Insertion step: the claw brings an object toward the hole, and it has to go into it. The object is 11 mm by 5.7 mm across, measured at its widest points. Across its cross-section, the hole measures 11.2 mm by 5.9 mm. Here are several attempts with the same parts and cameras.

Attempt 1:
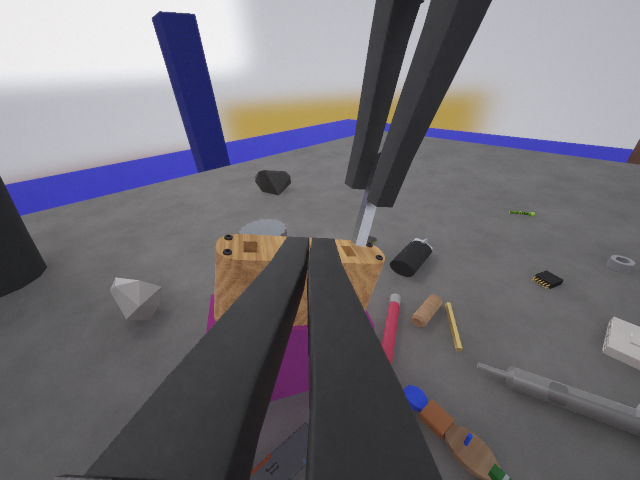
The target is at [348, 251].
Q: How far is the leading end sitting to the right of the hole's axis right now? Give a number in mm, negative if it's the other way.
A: +3.8
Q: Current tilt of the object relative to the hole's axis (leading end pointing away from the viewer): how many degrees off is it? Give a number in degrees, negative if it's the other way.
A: -22
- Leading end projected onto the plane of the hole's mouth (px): [355, 250]

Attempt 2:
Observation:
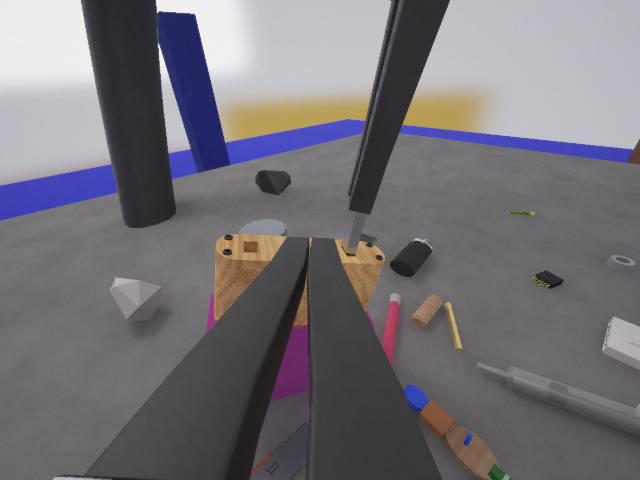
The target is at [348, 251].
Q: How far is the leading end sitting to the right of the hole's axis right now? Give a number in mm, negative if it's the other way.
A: -0.7
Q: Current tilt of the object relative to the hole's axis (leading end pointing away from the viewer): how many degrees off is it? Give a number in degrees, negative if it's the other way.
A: -3
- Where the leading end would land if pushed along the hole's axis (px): [347, 249]

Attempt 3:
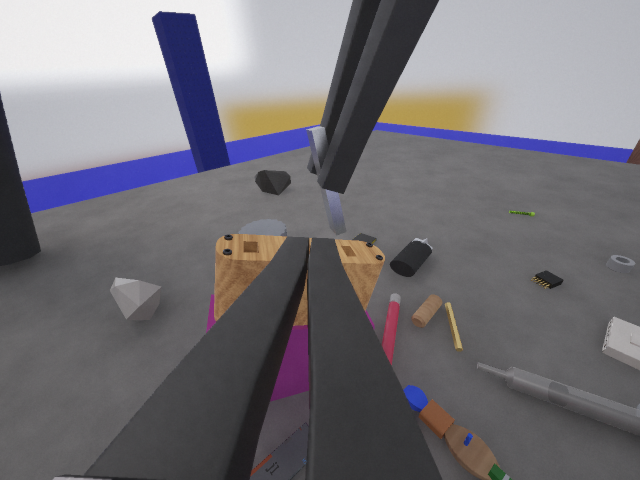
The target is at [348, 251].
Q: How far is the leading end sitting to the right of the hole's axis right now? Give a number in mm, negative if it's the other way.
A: -8.8
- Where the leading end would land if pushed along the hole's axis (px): [332, 250]
